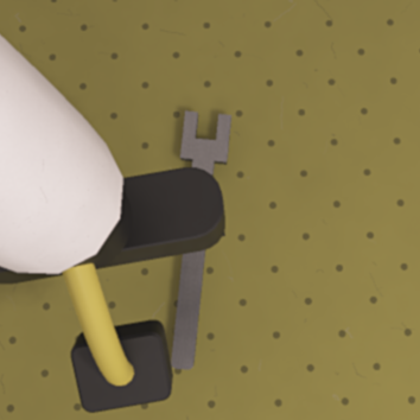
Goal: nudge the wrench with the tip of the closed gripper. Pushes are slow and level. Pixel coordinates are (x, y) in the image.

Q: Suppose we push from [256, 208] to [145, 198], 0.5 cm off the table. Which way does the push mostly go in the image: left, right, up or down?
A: left

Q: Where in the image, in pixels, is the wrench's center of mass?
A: [196, 226]

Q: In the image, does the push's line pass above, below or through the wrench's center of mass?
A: Above it

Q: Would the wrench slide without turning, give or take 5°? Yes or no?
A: No
